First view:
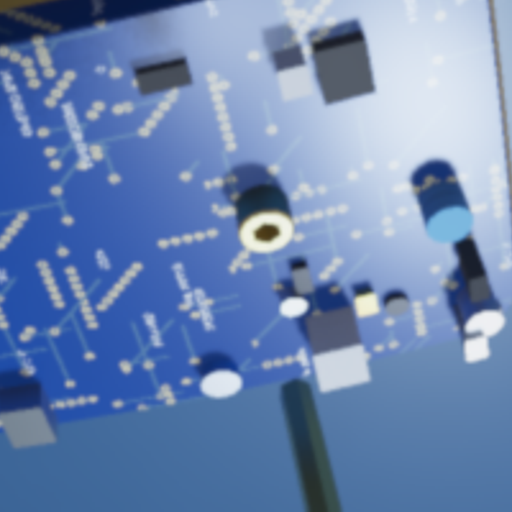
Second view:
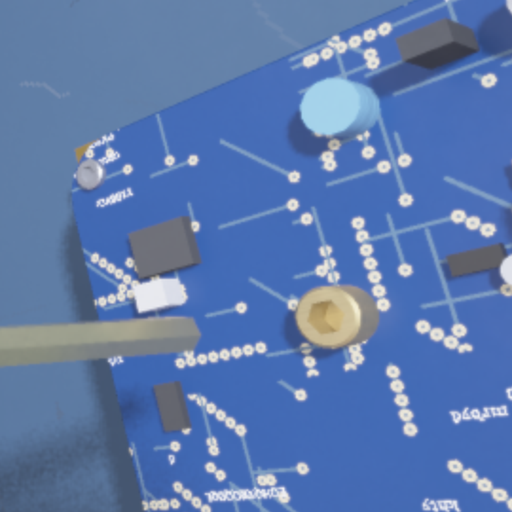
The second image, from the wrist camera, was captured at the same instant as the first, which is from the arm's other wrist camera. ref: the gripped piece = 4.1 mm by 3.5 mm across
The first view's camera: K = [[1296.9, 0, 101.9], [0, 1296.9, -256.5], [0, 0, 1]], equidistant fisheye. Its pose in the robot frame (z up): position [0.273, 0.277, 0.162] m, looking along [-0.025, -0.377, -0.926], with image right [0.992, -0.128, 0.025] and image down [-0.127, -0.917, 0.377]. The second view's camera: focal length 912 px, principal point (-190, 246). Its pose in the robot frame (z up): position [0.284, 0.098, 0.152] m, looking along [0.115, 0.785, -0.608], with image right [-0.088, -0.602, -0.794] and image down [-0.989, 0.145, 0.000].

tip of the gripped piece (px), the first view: (294, 388)
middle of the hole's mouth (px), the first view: (266, 232)
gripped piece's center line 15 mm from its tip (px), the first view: (314, 473)
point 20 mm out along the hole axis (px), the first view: (286, 339)
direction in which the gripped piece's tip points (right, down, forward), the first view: [-0.03, -0.22, 0.98]
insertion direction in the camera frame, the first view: [-0.02, -0.38, 0.93]
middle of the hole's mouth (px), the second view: (325, 317)
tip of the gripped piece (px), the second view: (186, 333)
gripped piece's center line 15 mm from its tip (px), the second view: (81, 340)
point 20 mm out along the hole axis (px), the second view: (244, 325)
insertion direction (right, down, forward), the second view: [0.79, 0.00, 0.61]
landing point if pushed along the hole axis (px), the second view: (313, 320)
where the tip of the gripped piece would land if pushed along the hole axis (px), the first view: (264, 225)
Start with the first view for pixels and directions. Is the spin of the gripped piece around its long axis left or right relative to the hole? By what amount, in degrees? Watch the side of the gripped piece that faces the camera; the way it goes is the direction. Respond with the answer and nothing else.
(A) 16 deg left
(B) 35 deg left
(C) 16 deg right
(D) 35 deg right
C
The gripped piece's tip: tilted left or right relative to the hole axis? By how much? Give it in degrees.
left, 2 deg
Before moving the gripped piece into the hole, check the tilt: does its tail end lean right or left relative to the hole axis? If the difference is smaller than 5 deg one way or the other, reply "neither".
neither
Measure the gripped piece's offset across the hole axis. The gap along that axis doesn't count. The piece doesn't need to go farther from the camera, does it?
Yes, it does.
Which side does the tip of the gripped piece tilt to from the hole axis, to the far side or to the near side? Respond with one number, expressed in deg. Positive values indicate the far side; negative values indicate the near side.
9
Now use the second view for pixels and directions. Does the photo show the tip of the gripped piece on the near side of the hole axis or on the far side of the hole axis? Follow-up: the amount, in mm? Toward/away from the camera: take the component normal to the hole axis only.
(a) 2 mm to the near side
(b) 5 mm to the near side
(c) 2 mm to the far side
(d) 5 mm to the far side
c
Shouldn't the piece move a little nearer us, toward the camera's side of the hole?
Yes
